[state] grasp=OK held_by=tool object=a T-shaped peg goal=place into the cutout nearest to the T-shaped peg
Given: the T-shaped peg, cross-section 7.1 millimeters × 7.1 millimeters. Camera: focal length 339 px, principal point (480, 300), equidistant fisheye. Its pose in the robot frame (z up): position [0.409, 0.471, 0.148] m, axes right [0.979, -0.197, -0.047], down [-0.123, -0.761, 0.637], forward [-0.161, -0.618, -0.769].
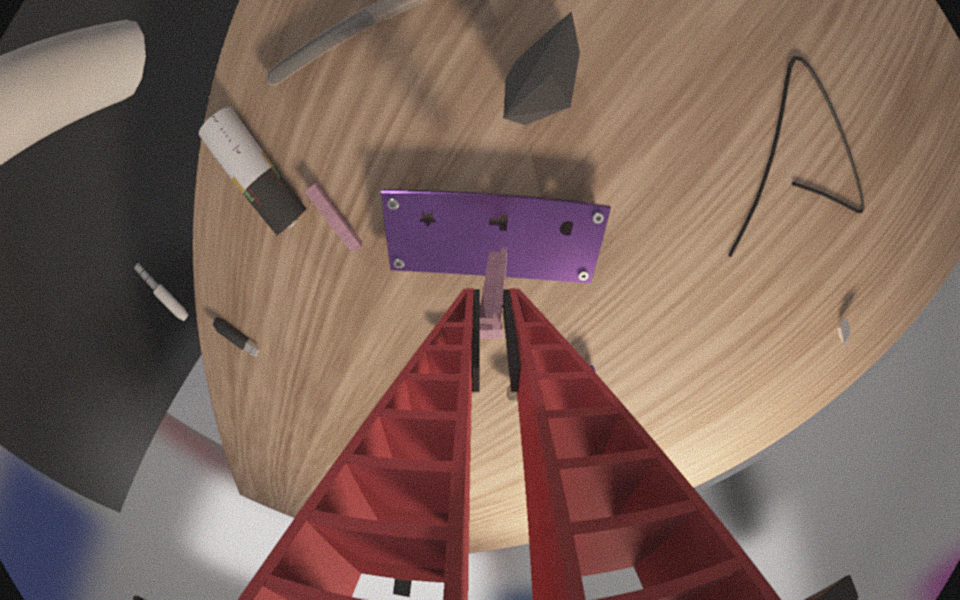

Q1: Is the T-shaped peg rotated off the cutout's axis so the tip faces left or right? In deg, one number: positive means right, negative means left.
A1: 3.8

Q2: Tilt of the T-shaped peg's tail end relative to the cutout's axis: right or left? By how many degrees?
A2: 3.8° left

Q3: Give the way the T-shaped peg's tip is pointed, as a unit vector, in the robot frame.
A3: [0.06, -0.01, -1.00]

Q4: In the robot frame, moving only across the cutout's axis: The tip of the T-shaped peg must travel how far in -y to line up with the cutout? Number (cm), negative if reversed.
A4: -0.6

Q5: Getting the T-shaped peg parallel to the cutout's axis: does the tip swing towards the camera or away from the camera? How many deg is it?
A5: 0.2° towards

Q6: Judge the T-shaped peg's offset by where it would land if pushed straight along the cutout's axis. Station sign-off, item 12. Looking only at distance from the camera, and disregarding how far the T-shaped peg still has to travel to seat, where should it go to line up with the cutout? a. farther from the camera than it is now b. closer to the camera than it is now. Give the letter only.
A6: b

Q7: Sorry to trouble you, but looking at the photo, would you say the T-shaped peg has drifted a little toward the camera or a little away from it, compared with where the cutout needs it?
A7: away

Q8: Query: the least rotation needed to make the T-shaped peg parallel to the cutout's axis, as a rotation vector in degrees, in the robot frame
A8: [1, 4, 0]

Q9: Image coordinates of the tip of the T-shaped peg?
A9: (498, 254)

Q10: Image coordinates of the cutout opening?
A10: (498, 222)

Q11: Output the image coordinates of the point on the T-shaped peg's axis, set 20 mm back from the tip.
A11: (494, 283)

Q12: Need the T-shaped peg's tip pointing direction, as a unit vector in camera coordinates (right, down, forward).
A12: [0.11, -0.63, 0.77]

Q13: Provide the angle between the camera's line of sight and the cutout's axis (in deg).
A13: 26.5

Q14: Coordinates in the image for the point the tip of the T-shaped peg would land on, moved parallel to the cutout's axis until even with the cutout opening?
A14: (498, 234)
